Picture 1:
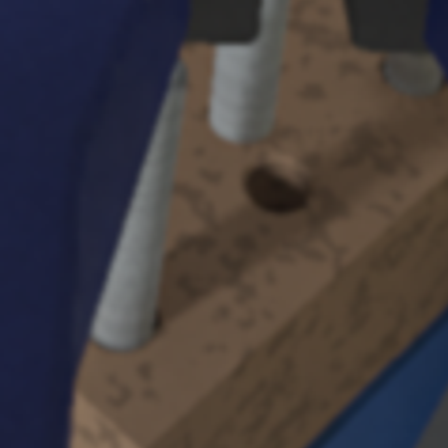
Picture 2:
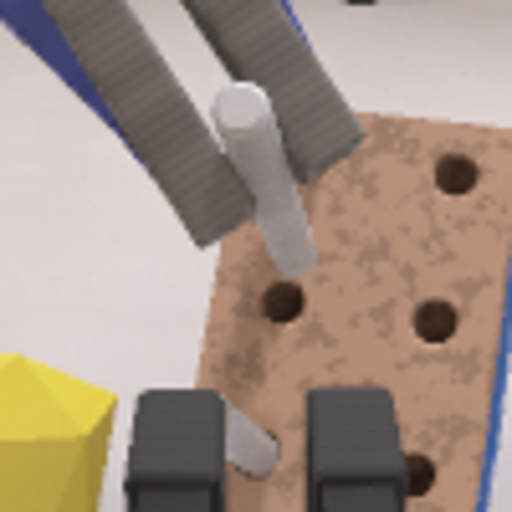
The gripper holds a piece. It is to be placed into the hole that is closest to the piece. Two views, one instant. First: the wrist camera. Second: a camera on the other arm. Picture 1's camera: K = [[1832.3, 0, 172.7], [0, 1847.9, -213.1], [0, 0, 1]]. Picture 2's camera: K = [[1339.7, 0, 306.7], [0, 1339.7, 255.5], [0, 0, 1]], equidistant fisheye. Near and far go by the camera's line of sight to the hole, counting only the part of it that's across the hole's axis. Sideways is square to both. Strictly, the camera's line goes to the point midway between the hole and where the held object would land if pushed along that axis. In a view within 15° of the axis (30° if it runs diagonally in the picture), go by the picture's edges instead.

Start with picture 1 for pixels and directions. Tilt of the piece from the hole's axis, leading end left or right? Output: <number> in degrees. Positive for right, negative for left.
2
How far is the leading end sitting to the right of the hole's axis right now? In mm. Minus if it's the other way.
-5.4
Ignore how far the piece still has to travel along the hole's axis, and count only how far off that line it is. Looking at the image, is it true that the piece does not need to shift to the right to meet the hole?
No
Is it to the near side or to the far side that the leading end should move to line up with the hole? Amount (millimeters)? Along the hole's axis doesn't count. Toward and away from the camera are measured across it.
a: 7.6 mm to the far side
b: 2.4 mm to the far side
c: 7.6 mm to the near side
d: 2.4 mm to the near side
b
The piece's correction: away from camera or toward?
Away from the camera.
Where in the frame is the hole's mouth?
[278, 184]
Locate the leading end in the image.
[241, 123]
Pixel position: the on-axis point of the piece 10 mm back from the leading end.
[248, 58]
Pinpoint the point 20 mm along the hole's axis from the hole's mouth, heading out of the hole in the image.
[302, 62]
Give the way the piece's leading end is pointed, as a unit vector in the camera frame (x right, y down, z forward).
[-0.06, 0.80, 0.59]
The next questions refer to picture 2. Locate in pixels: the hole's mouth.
[282, 302]
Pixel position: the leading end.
[296, 258]
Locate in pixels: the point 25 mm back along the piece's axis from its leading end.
[279, 213]
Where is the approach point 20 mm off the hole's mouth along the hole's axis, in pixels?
[263, 271]
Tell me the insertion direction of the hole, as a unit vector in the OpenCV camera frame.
[0.13, 0.27, 0.95]
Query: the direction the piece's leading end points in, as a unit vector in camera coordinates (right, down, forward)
[0.09, 0.27, 0.96]
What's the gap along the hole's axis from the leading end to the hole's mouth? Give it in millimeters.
11.3 mm
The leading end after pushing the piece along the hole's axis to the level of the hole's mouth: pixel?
[305, 276]
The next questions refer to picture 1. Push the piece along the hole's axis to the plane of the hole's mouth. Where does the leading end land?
[229, 191]
